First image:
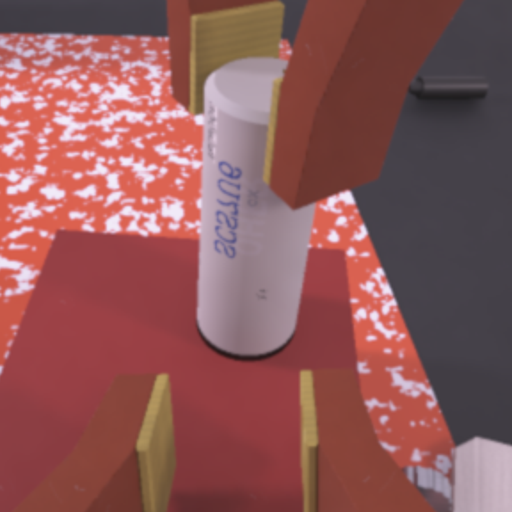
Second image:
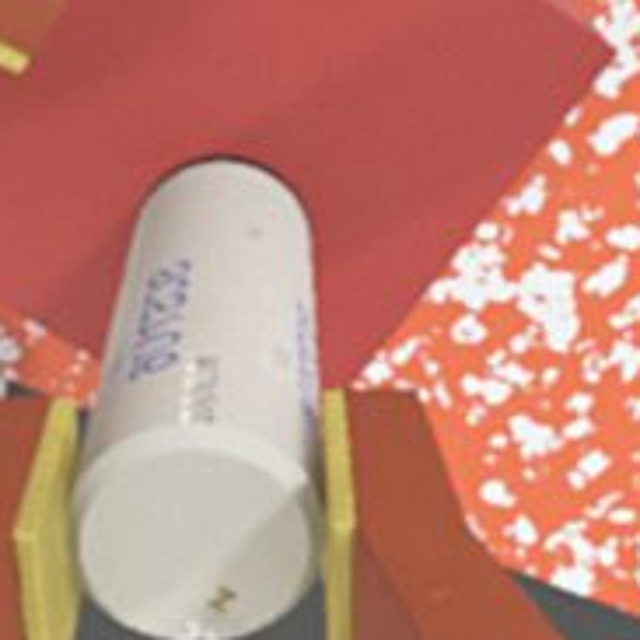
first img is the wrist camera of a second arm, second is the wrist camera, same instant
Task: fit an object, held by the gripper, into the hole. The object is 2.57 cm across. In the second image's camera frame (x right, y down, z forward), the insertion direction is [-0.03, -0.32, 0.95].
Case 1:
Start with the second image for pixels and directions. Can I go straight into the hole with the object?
Yes. It's lined up and straight, so guide it straight in.

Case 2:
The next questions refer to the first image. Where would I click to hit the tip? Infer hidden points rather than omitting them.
(246, 320)

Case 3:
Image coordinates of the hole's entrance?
(246, 322)

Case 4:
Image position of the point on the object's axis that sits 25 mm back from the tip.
(253, 250)

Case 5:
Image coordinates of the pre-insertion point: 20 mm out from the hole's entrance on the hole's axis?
(252, 267)

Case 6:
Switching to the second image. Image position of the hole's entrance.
(223, 236)

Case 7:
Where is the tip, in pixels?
(222, 238)

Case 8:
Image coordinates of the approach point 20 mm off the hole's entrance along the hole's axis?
(217, 299)

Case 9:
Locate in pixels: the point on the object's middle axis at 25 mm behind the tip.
(215, 320)

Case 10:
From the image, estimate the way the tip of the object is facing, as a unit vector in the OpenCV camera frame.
[-0.03, -0.32, 0.95]

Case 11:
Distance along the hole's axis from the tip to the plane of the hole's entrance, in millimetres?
0.7 mm

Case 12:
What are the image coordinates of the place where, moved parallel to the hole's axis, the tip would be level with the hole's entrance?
(223, 236)

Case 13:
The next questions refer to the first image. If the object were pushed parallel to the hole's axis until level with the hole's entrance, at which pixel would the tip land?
(246, 322)
